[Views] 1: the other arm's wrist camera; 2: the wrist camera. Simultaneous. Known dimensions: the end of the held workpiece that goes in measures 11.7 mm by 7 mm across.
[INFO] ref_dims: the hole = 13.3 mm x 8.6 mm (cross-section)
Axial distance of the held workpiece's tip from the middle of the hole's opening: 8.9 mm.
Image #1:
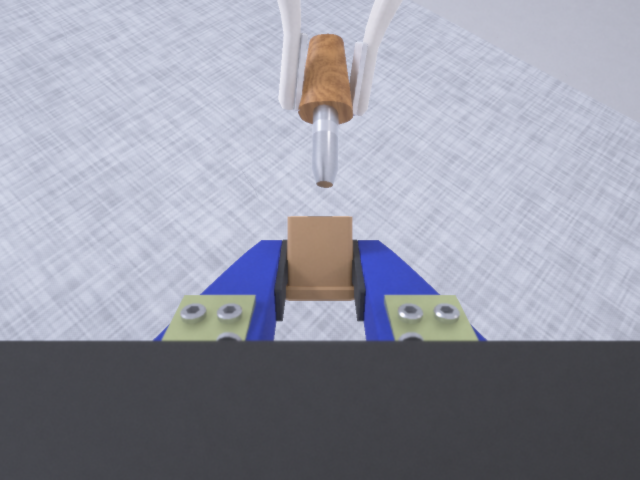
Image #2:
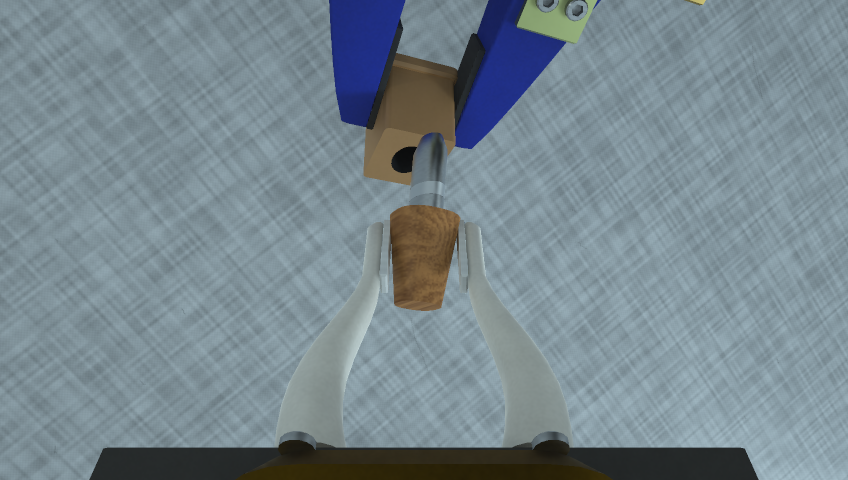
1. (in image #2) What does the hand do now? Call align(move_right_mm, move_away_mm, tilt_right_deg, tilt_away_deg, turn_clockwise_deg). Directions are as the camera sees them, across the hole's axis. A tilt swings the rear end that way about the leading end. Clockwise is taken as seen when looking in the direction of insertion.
align(-6.1, 21.7, 4, -10, -8)
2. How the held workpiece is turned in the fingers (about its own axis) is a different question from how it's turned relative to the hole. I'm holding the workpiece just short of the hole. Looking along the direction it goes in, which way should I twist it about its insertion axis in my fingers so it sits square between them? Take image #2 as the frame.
Counterclockwise
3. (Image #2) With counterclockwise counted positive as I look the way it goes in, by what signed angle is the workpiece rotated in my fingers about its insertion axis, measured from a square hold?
-27°
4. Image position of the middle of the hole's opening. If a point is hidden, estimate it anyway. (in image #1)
(319, 216)
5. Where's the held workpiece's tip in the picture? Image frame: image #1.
(324, 184)
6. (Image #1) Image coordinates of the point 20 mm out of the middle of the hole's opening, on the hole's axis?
(319, 154)
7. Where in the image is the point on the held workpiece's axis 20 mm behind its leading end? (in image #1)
(325, 114)
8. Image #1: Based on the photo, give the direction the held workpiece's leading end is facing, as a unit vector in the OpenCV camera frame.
[-0.02, 0.99, -0.12]
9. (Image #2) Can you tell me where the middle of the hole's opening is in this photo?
(407, 160)
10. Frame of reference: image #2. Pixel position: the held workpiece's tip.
(431, 139)
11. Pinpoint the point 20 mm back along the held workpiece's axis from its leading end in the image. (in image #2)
(424, 217)
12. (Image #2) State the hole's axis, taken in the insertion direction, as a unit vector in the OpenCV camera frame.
[0.00, -0.89, 0.46]
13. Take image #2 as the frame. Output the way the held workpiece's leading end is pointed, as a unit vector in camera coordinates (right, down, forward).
[0.08, -0.95, 0.30]
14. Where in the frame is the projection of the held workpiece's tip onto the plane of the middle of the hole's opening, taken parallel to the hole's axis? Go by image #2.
(431, 109)
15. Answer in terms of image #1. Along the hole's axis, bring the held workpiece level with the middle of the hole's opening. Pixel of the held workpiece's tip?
(324, 217)
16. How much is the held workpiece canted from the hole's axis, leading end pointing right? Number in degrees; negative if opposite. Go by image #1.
-1
